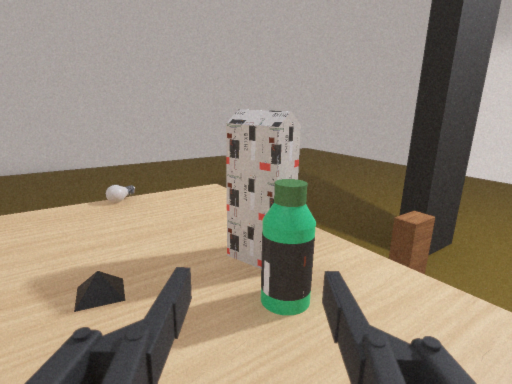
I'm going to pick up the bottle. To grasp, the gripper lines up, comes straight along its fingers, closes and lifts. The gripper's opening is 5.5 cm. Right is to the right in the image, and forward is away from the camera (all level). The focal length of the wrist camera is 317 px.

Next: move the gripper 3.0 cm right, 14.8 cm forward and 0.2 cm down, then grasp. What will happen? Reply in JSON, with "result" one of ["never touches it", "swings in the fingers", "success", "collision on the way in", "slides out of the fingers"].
{"result": "success"}

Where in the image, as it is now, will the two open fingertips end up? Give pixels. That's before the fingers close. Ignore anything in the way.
(258, 191) and (322, 193)

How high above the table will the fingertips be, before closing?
10.7 cm

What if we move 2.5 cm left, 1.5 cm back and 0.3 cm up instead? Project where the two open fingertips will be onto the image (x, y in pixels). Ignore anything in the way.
(116, 298) and (265, 301)

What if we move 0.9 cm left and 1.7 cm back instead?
(156, 309) and (307, 312)

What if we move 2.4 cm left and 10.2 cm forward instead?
(186, 204) and (261, 206)

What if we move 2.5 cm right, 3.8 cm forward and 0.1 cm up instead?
(252, 242) and (356, 245)
